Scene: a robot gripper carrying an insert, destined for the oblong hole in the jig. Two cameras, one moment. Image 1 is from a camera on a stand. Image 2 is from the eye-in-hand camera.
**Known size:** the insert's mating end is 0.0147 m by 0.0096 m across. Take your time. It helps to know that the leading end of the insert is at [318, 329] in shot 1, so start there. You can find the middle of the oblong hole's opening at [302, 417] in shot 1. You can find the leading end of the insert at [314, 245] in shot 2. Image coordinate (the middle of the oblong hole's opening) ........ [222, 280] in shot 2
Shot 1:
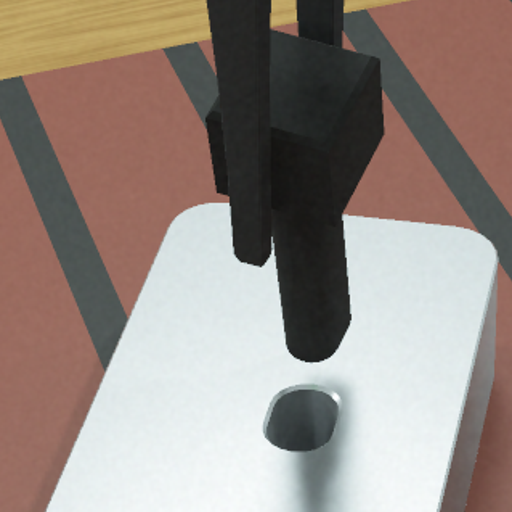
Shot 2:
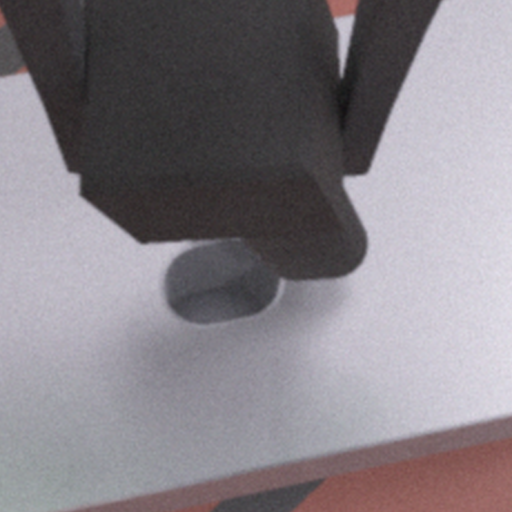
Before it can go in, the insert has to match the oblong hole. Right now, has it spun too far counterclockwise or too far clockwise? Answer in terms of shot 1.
clockwise
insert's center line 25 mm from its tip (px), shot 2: [278, 194]
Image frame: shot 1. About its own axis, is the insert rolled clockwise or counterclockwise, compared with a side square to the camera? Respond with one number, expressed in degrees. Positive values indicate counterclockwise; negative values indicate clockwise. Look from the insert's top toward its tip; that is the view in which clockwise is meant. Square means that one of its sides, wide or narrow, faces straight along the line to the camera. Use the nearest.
-28
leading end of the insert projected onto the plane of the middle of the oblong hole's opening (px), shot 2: [308, 266]
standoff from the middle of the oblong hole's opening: 9.8 mm
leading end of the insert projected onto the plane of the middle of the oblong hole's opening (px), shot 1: [319, 372]
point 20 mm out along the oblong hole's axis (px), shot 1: [299, 327]
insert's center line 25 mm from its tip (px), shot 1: [309, 241]
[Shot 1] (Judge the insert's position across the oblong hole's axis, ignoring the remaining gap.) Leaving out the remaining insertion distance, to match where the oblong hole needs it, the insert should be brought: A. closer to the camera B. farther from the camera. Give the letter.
A
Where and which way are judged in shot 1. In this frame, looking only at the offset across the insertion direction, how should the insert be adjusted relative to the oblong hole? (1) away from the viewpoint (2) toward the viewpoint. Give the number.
2
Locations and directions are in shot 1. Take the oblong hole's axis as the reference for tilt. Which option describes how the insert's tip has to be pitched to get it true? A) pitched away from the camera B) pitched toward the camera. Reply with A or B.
B
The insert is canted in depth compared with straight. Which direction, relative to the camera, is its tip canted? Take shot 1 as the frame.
Away from the camera
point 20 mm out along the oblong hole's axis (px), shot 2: [224, 236]
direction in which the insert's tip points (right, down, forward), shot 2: [0.21, 0.23, 0.95]
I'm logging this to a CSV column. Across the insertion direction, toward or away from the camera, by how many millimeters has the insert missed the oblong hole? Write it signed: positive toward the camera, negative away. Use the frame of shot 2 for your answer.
-4.2
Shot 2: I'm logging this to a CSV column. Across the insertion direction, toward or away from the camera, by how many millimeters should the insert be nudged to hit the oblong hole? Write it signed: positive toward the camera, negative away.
4.2
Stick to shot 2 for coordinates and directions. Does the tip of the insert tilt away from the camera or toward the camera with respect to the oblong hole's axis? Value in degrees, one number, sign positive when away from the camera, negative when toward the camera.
6
